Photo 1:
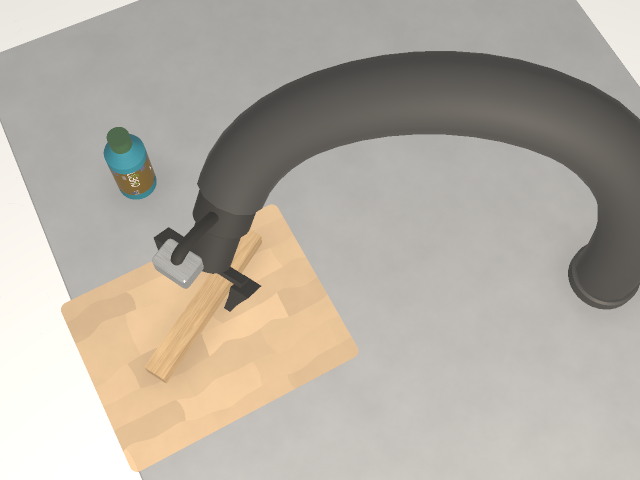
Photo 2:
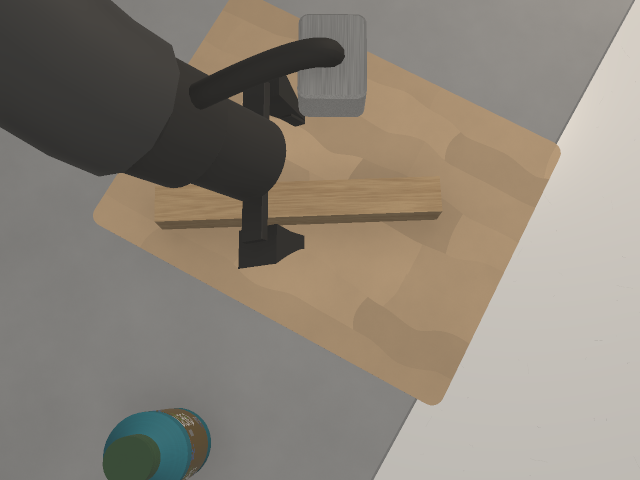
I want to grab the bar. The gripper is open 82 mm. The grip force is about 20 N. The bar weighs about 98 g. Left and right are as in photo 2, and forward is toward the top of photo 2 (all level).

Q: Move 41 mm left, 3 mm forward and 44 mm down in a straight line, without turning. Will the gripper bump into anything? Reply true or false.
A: false
